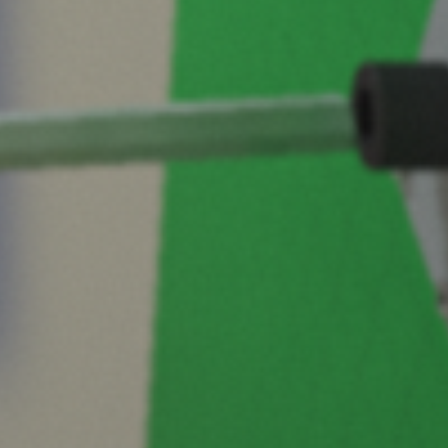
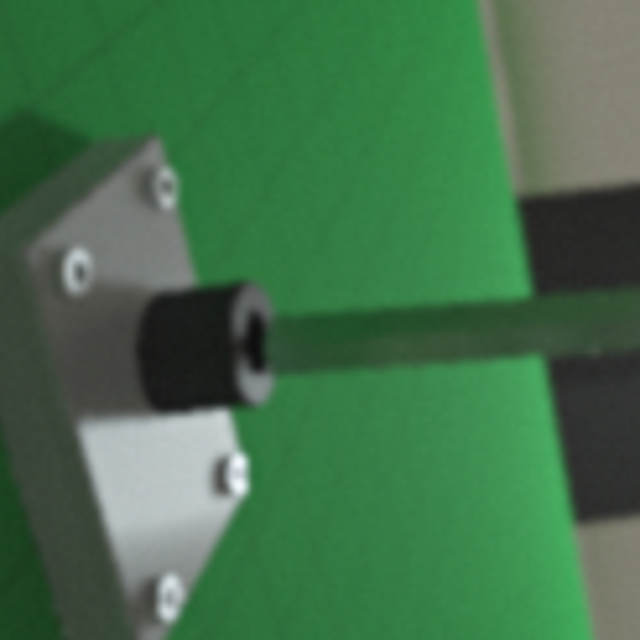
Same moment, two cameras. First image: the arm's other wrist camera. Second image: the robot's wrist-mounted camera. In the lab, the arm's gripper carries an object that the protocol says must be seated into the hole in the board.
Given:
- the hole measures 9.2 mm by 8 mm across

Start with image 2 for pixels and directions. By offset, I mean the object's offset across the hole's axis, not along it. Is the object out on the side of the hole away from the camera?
No
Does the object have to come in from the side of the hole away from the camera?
No
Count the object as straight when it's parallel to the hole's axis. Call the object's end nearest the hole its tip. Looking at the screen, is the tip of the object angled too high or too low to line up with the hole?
Too high
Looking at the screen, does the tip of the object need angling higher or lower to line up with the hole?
Lower
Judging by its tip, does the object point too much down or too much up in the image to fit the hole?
up
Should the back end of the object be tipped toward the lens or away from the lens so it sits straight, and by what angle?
Away from the lens, 4°
